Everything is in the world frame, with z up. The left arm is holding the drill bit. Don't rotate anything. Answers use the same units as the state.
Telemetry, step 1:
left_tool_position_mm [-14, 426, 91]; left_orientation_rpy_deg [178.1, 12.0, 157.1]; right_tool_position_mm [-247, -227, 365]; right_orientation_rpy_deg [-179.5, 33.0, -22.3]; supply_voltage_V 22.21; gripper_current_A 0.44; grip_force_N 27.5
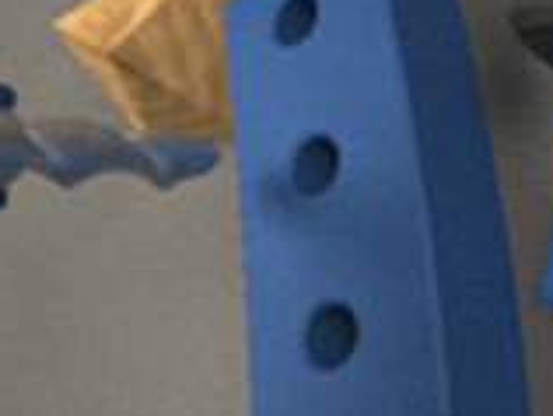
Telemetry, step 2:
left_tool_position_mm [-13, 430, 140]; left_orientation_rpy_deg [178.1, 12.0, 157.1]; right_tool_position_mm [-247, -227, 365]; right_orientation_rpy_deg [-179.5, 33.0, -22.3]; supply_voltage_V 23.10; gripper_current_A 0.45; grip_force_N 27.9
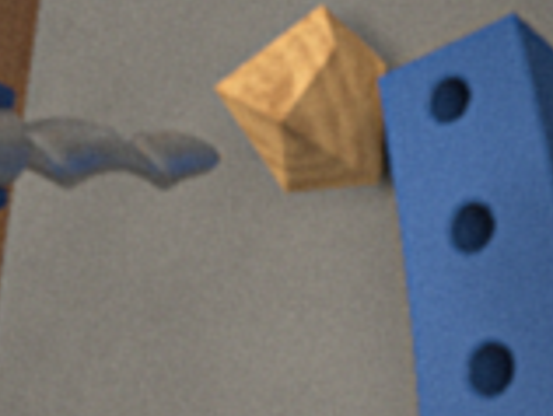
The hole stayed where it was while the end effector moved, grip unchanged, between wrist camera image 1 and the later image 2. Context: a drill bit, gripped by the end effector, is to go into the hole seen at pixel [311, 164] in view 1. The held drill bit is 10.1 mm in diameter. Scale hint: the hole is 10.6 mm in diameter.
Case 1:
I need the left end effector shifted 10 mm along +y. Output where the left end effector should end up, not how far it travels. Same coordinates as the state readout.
[-13, 440, 140]

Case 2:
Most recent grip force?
27.9 N
